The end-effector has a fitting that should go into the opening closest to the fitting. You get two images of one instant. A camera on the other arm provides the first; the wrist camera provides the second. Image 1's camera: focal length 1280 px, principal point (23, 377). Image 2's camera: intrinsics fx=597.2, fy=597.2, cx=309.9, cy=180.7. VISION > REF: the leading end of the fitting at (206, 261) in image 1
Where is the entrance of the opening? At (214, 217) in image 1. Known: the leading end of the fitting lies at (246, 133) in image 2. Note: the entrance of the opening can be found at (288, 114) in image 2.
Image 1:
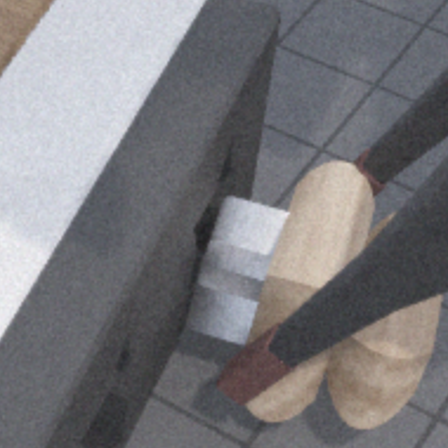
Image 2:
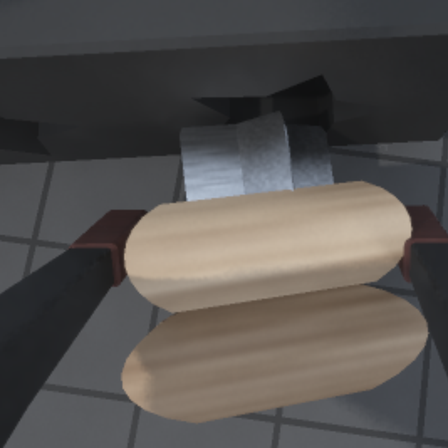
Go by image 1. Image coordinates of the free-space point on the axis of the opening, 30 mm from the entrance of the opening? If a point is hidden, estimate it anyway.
(347, 258)

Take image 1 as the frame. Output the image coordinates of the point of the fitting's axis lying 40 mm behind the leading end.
(385, 313)

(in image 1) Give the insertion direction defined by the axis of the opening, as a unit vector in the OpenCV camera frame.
[-0.90, -0.33, 0.27]

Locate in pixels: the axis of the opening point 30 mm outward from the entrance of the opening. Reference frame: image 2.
(296, 277)

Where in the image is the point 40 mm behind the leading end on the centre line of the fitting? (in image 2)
(274, 343)

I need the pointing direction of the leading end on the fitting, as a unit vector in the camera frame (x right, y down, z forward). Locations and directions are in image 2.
[-0.14, -0.98, 0.14]

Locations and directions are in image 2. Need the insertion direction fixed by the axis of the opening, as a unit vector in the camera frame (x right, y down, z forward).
[-0.06, -0.98, 0.21]

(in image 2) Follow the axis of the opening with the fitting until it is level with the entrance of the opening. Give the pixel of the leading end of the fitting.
(246, 125)

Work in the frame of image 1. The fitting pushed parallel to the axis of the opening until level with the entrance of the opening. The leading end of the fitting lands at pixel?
(199, 259)

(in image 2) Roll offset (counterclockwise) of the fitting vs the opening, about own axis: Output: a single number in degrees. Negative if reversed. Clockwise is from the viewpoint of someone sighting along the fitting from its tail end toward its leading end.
-10.7

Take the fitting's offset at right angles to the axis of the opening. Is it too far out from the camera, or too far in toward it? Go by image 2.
Too far out from the camera, 5.8 mm.

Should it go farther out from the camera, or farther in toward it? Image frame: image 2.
Farther in toward the camera, 5.8 mm.

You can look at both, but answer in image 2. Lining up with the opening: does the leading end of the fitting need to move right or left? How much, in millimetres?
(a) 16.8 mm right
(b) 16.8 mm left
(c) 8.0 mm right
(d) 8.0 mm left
c

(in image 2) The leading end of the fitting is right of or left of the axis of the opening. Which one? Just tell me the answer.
Left

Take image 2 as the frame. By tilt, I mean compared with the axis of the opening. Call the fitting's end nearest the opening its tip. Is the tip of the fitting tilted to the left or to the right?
The tip is tilted to the left.

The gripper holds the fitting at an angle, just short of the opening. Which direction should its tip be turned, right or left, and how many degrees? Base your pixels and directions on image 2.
Right, 5.3 degrees

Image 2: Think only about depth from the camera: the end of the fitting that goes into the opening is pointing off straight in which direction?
Toward the camera

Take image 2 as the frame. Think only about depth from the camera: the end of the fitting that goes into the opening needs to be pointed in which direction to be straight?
Away from the camera

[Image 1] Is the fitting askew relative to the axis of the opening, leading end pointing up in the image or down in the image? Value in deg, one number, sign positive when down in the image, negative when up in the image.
1.4

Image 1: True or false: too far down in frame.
True

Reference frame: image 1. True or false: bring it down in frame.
False
